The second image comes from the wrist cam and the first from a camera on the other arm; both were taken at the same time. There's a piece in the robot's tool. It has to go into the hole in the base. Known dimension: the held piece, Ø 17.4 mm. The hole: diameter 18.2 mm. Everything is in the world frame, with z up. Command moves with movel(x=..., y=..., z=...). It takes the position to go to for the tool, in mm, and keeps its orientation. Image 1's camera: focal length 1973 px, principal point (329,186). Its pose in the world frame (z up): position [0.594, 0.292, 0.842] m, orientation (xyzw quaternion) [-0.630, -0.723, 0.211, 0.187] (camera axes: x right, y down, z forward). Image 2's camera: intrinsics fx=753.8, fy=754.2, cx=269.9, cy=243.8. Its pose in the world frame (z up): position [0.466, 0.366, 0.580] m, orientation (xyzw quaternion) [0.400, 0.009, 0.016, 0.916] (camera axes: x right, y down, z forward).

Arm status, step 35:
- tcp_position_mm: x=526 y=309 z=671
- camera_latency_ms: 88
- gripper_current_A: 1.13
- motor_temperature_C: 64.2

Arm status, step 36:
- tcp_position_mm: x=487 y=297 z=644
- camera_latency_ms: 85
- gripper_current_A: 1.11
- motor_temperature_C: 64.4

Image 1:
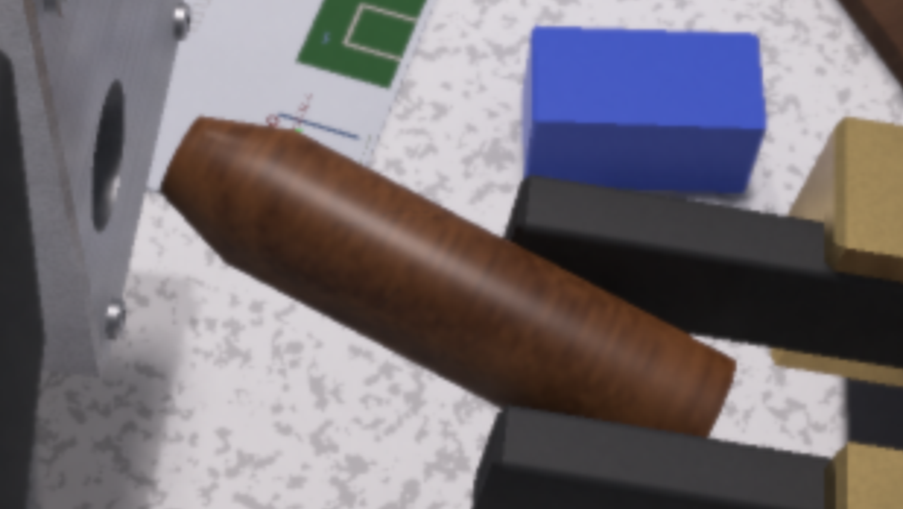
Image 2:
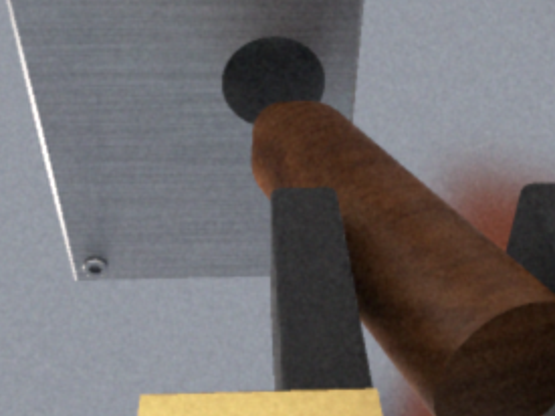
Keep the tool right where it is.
movel(x=487, y=297, z=644)
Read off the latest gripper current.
1.11 A
